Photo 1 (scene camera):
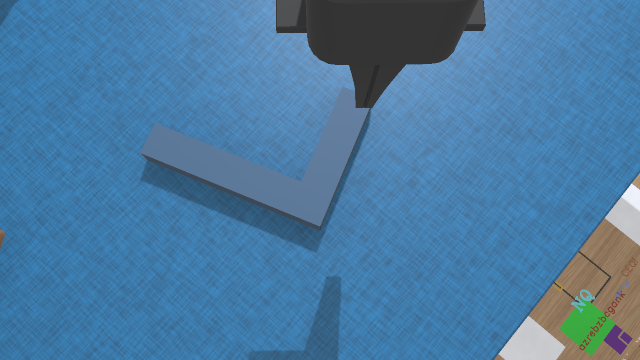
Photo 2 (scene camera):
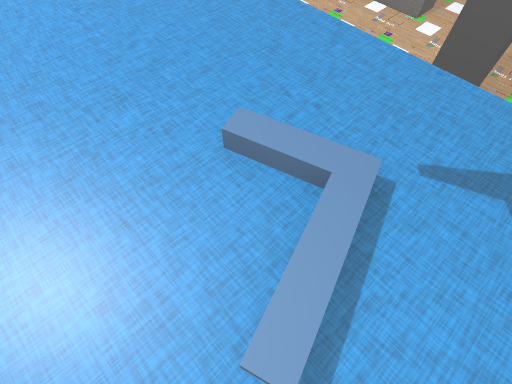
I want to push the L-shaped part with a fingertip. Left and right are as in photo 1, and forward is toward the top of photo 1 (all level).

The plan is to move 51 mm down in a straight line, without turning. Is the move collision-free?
Yes
